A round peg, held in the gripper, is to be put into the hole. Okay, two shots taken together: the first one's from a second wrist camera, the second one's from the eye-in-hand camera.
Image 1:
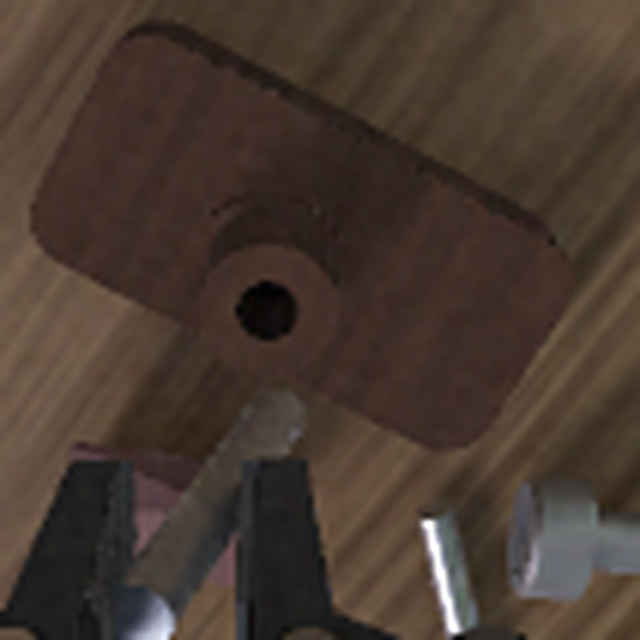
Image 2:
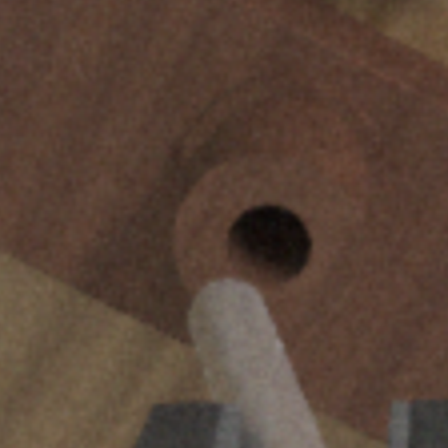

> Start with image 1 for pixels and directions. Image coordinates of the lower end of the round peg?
(278, 413)

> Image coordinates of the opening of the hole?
(267, 311)

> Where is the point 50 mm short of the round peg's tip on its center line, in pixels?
(150, 598)

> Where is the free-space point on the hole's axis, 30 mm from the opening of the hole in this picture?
(266, 389)

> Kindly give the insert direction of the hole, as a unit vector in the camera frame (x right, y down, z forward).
[0.01, -0.28, 0.96]

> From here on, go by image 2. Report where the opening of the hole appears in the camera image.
(269, 244)

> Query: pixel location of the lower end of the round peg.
(226, 315)

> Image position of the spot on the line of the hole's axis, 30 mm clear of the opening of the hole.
(242, 361)

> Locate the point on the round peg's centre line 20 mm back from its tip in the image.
(262, 411)

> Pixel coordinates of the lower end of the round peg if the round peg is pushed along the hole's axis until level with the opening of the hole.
(253, 210)

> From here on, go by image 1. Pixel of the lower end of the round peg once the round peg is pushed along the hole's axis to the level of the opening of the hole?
(278, 336)

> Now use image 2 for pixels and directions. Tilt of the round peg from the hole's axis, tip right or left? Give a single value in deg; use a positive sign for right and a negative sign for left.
-14.5

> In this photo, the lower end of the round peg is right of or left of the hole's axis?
left

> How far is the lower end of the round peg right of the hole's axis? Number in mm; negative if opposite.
-2.5

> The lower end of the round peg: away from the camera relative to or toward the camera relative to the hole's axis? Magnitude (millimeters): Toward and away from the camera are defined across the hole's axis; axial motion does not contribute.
toward, 3.5 mm

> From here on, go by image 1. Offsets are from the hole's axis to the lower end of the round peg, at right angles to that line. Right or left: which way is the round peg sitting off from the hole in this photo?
right

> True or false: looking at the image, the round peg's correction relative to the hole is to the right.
False
